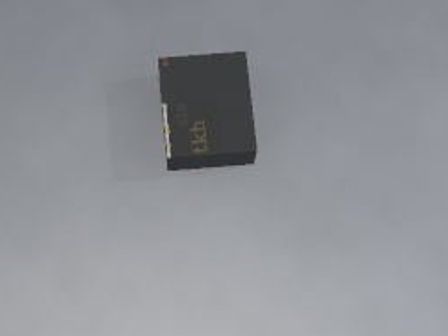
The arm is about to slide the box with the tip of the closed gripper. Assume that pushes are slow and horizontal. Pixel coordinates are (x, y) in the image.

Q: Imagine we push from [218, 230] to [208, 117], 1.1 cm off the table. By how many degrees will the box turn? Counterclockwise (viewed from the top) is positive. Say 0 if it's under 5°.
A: 0
